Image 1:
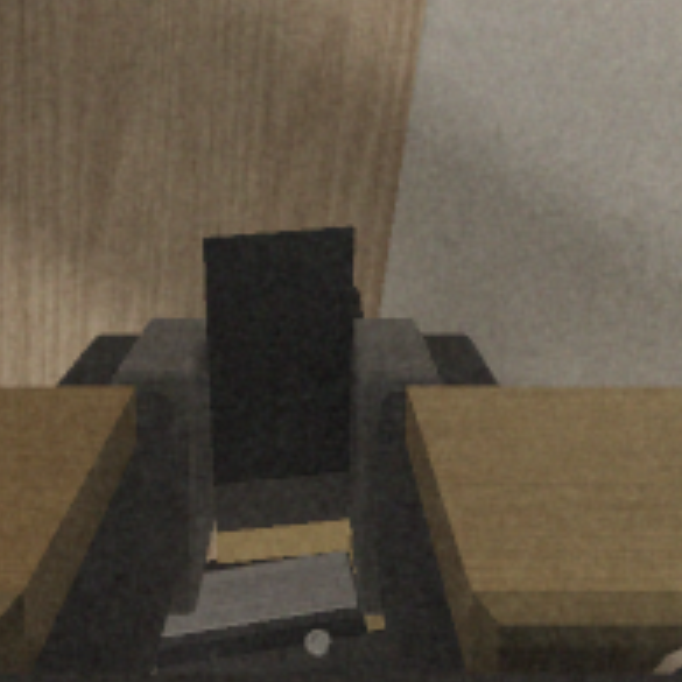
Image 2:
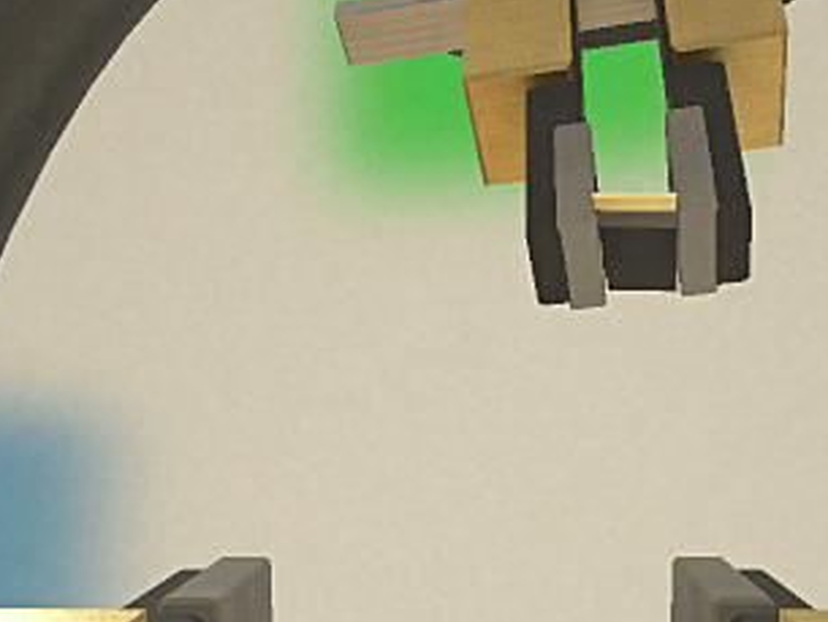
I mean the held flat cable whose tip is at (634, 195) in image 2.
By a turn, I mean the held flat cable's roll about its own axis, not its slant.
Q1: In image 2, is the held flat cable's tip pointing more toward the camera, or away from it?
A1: Toward

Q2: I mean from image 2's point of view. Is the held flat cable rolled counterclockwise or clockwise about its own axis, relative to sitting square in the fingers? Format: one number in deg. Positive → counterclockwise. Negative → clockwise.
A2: -9

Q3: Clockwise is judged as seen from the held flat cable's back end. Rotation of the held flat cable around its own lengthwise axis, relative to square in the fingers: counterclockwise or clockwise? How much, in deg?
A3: 9° counterclockwise
